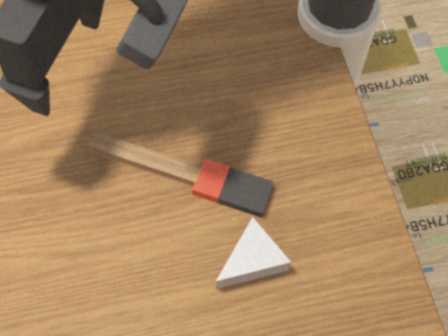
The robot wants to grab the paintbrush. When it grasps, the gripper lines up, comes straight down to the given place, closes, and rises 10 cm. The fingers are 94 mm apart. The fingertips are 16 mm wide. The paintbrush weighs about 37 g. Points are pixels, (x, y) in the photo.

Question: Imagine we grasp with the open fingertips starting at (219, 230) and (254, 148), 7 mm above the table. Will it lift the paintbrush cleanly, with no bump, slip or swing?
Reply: Yes
